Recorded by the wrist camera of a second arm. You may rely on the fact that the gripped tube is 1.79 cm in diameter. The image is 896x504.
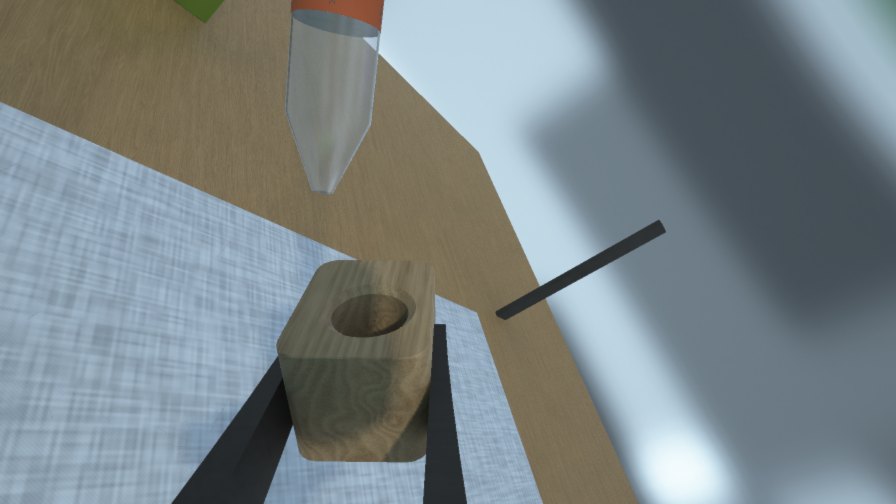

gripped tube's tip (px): (322, 192)
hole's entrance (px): (369, 308)
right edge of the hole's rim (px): (407, 303)
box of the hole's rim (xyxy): [330, 288, 408, 332]
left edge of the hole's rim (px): (330, 313)
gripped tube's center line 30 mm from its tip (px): (334, 49)
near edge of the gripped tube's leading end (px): (322, 193)
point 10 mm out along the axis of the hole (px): (366, 273)
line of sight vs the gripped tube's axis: 82°
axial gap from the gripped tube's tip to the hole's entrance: 28.3 mm
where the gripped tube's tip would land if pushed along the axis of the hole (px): (336, 298)
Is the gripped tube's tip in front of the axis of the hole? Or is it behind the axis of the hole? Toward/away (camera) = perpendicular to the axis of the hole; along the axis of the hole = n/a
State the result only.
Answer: behind
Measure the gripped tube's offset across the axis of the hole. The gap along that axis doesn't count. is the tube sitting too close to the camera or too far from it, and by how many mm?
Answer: too far from the camera, 6.6 mm
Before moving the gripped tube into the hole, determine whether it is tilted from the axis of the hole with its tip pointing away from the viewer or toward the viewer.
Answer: toward
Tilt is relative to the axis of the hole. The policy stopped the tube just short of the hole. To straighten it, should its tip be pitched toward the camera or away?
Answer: Its tip should be pitched away from the camera.
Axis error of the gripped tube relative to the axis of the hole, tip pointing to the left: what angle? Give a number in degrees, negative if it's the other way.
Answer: 11
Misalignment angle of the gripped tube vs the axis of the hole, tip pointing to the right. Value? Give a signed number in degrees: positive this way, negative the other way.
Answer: -11
